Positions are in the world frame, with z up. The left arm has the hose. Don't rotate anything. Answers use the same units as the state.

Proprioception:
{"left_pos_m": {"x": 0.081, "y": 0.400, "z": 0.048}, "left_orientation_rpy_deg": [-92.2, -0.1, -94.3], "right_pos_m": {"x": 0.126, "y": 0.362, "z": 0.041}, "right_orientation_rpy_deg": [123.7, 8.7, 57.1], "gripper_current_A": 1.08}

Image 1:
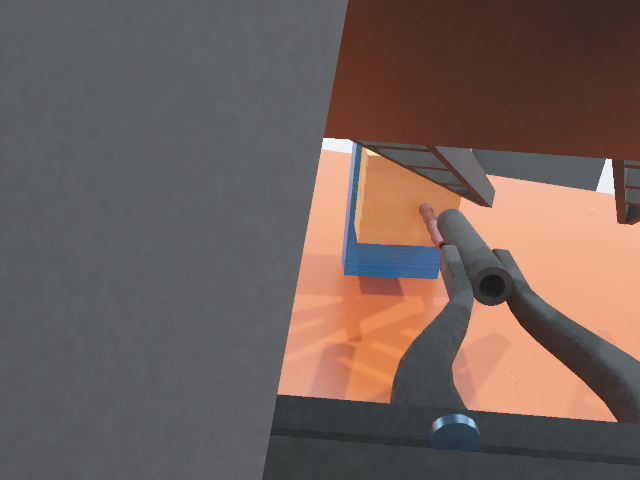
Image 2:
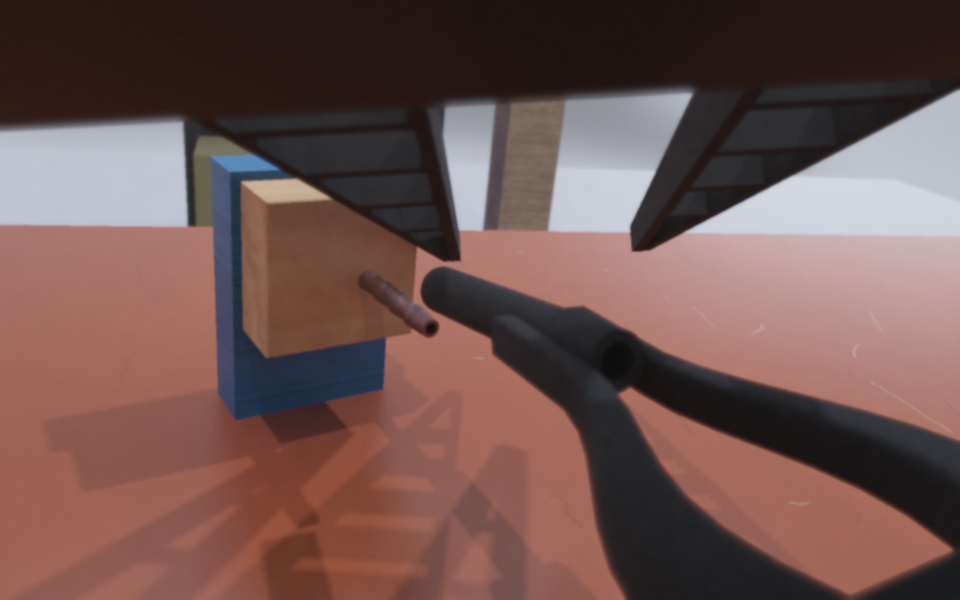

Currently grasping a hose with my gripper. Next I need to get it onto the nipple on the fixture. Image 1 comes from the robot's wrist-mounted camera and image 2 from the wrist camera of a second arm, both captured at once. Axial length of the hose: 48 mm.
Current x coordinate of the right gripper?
0.126
